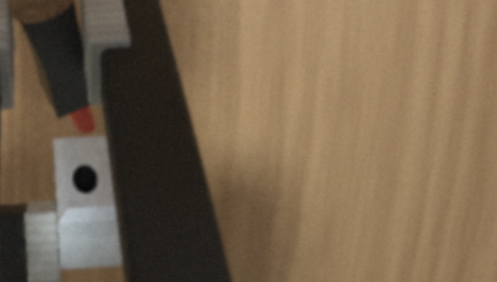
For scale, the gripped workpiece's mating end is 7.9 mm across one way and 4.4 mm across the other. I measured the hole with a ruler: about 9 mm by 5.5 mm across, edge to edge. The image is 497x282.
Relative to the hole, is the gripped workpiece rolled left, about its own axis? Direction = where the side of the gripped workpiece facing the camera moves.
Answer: No

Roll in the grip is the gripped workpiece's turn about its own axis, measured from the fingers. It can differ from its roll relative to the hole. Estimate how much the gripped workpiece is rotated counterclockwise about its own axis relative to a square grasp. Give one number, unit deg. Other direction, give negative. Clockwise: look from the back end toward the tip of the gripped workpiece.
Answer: 15

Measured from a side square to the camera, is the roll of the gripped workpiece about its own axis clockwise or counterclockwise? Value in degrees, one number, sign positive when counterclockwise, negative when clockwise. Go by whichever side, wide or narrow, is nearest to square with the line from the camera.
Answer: 6
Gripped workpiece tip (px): (84, 122)
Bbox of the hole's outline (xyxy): [72, 164, 98, 193]
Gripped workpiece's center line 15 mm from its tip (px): (63, 65)
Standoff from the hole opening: 16.3 mm
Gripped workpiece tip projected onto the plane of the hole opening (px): (85, 179)
